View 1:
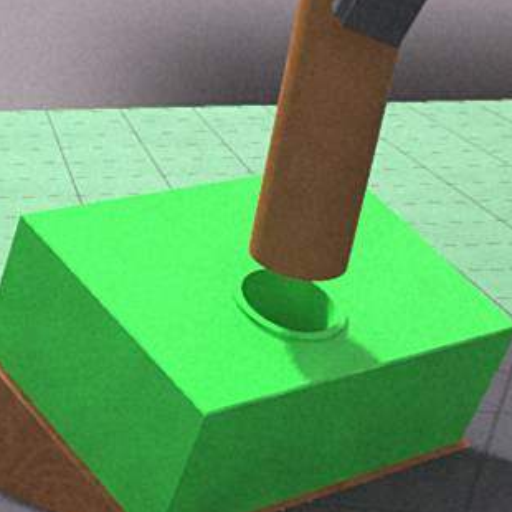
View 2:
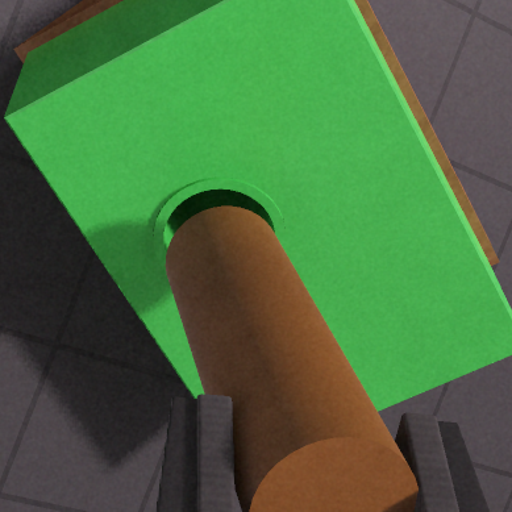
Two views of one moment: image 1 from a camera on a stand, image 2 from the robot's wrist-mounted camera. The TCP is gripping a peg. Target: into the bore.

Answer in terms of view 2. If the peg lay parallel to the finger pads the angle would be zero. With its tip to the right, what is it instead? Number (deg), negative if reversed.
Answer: -8
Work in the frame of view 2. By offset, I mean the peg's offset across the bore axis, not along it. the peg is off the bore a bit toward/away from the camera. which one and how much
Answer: toward, 2 mm
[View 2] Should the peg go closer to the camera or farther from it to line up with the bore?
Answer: Farther
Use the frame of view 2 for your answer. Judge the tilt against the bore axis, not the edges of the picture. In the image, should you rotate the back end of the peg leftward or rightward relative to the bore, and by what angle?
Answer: Leftward, 9°
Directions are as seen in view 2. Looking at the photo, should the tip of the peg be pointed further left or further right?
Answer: It should be pointed further right.
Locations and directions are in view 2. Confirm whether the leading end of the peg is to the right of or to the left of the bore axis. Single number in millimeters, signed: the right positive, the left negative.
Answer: 0
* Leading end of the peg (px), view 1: (298, 256)
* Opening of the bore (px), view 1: (289, 300)
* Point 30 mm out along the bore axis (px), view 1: (333, 195)
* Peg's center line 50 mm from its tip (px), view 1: (343, 51)
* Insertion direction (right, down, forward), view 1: [-0.33, 0.76, 0.56]
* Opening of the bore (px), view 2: (219, 238)
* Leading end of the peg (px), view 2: (222, 260)
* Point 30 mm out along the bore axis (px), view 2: (223, 318)
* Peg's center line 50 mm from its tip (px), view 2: (280, 391)
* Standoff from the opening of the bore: 12 mm
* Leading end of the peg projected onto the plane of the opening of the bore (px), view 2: (221, 230)
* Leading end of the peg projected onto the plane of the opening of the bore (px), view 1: (281, 298)
